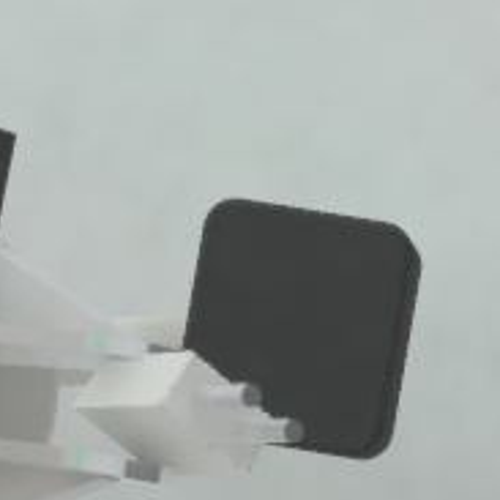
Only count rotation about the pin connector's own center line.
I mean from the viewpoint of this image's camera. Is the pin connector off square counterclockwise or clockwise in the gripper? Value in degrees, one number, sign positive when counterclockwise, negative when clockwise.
-25
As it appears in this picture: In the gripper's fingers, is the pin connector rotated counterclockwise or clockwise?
Clockwise
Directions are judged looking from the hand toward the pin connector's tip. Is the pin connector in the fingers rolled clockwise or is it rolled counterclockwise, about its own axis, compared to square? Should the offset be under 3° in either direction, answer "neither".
Counterclockwise
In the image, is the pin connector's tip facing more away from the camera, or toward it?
Toward
